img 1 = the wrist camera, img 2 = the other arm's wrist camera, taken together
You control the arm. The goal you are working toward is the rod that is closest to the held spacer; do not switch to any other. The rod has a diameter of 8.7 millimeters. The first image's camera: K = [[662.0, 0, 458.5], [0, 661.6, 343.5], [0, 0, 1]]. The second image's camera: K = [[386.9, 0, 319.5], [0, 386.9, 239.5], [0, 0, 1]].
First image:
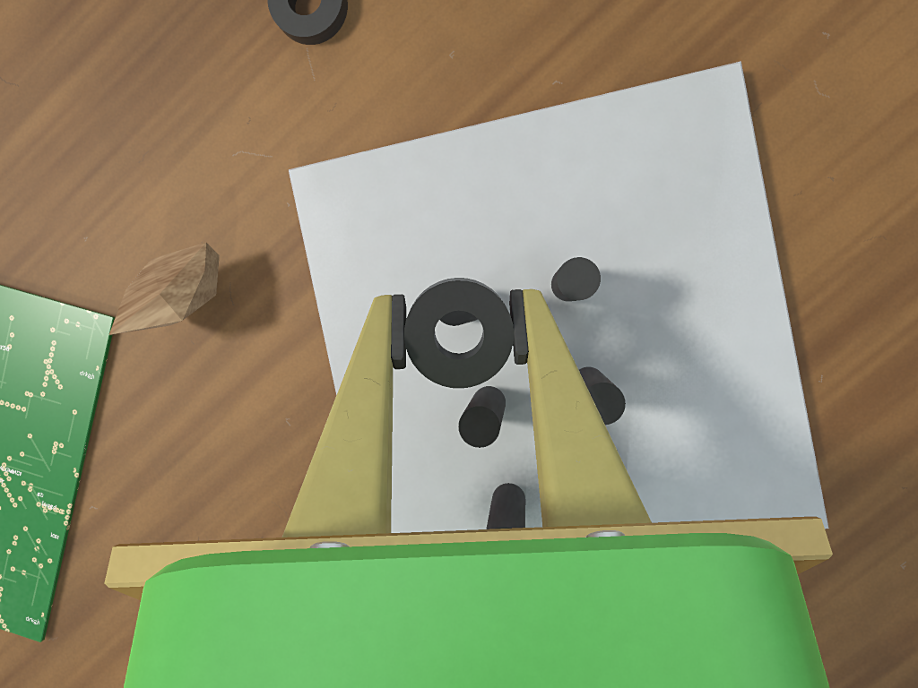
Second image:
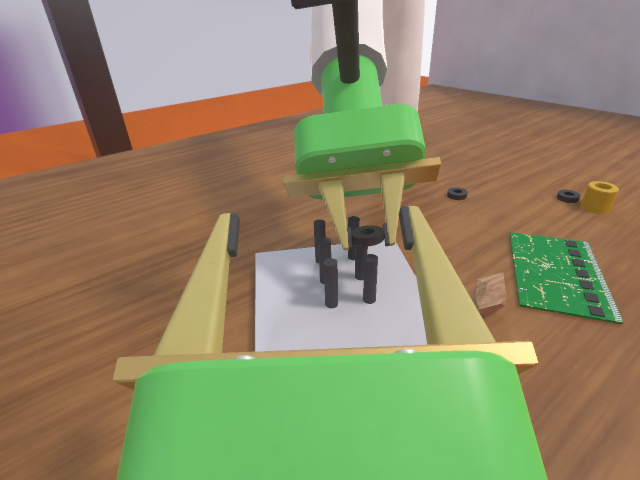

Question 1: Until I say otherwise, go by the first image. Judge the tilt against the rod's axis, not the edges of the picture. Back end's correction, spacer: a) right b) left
b

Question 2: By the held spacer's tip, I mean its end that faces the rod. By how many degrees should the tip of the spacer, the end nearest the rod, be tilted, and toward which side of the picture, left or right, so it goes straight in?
6.3° to the right

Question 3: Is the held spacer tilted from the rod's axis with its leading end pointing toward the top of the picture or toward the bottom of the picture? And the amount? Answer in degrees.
up, 7.9°

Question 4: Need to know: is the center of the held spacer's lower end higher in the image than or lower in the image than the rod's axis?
lower
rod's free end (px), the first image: (454, 304)
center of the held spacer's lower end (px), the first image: (458, 329)
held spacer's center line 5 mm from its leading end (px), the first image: (459, 334)
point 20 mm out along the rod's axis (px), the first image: (441, 304)
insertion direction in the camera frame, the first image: [0.10, -0.06, 0.99]
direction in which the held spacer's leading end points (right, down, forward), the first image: [-0.01, -0.19, 0.98]
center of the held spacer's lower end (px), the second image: (368, 239)
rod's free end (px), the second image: (371, 257)
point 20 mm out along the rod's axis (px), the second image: (372, 230)
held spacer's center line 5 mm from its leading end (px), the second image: (367, 232)
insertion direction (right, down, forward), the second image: [0.03, 0.85, 0.53]
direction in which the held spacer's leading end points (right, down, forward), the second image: [0.13, 0.91, 0.40]
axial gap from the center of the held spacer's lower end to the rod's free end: 10.2 mm
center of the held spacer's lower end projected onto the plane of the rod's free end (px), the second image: (367, 253)
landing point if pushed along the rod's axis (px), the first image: (463, 328)

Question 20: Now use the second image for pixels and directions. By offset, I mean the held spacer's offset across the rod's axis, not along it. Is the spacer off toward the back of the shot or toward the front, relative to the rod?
Toward the back

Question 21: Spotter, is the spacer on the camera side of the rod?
No
